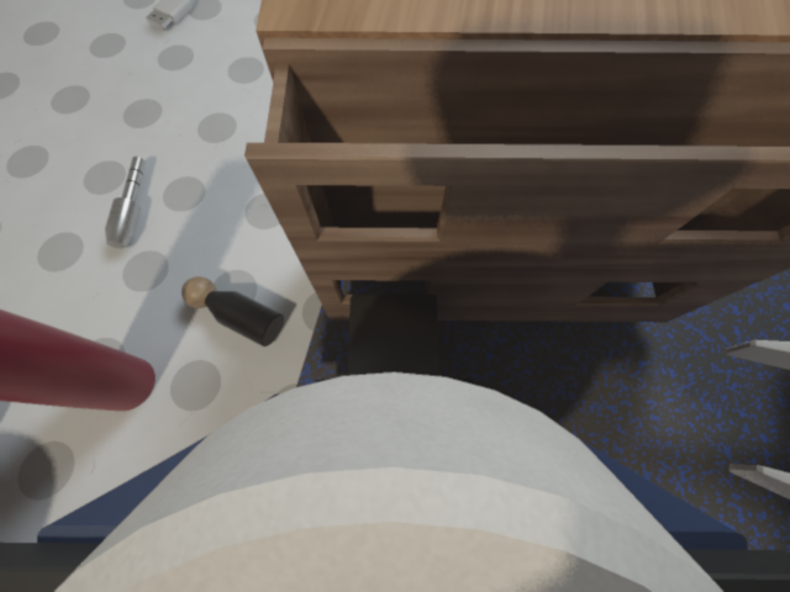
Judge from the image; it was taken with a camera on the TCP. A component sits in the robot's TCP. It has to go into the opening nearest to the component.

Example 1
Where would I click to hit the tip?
[393, 302]

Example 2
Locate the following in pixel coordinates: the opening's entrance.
[382, 293]

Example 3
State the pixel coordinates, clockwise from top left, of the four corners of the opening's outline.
[334, 280], [428, 281], [423, 304], [343, 303]

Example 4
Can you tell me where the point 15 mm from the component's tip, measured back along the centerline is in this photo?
[393, 340]

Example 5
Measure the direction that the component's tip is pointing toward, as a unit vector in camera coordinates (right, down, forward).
[-0.01, -0.95, 0.30]

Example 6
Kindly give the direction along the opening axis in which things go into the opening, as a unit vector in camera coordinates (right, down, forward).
[0.01, -0.94, 0.35]

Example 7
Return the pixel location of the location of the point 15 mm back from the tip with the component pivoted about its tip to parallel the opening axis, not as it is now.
[393, 340]

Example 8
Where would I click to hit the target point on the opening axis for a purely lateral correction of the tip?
[382, 297]

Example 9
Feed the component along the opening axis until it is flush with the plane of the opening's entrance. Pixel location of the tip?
[393, 298]

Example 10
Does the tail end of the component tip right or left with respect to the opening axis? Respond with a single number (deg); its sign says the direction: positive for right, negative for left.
1

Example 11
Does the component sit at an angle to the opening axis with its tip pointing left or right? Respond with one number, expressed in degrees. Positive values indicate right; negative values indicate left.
-1

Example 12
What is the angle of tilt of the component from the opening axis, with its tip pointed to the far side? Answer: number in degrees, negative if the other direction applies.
-3

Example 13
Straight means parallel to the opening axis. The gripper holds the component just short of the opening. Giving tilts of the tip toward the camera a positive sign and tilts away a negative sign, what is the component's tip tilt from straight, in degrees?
+3°

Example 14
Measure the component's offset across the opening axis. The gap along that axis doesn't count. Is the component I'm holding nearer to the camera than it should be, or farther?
It's farther than it should be.

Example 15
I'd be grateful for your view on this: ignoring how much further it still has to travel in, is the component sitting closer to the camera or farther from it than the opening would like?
farther

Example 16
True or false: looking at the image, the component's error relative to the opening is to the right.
True

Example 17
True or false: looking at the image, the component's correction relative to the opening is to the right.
False
